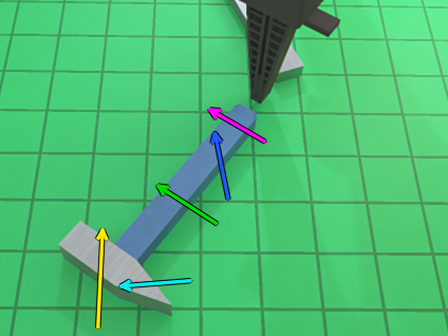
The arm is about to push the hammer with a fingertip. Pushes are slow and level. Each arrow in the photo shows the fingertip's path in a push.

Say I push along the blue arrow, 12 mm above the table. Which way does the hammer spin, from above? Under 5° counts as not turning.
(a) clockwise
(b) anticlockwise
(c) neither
b
